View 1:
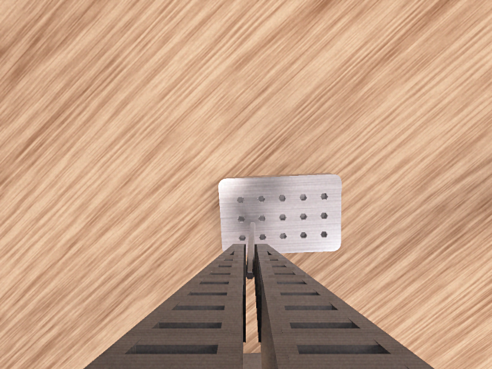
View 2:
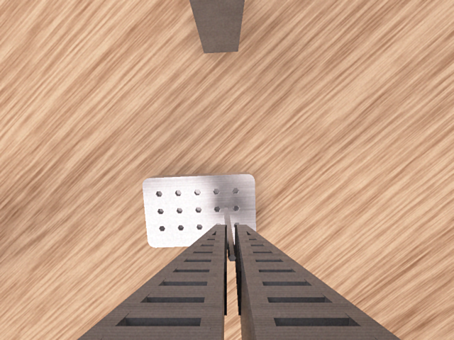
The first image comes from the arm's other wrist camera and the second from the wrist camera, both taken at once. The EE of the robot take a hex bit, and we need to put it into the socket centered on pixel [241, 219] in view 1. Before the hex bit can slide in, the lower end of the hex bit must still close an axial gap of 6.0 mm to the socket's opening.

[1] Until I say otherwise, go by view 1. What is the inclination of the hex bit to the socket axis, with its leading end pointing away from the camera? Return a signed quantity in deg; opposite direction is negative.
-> 0
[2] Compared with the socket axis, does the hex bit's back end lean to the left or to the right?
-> Left
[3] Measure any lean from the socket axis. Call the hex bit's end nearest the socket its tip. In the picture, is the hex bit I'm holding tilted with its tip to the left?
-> No
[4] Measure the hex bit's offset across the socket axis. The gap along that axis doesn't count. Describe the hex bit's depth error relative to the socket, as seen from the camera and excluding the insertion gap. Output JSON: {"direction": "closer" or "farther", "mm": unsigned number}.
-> {"direction": "farther", "mm": 1.4}
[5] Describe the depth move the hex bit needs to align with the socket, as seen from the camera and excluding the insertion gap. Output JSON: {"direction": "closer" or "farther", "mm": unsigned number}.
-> {"direction": "closer", "mm": 1.4}
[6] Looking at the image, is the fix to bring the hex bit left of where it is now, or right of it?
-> The fix is to bring it left.
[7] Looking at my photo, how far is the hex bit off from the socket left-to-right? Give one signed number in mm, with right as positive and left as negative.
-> +7.0 mm
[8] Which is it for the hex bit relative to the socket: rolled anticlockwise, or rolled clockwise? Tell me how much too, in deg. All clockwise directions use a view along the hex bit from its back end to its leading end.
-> Unclear from this view: somewhere between 24° clockwise and 21° anticlockwise. I'd look again from closer, or from another side.
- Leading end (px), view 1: (252, 224)
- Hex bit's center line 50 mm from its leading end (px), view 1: (250, 263)
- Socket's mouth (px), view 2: (236, 208)
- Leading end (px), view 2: (226, 209)
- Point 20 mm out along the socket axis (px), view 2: (237, 219)
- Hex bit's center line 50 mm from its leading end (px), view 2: (230, 246)
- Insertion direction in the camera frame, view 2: [0.00, -0.15, 0.99]
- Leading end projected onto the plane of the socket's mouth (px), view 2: (226, 206)
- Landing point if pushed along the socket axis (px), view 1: (252, 221)
